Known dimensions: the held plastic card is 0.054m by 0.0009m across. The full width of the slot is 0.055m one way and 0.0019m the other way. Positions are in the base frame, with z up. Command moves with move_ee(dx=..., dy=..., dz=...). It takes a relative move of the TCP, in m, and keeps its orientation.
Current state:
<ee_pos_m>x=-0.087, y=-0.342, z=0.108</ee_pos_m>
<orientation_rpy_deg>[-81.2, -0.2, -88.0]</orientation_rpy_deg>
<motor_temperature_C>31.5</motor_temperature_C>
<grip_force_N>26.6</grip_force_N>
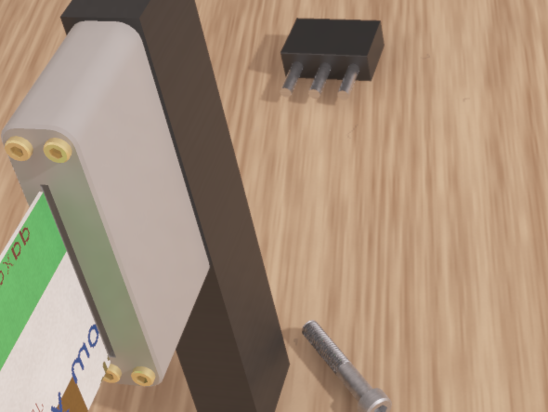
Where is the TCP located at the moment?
x=-0.087, y=-0.342, z=0.108
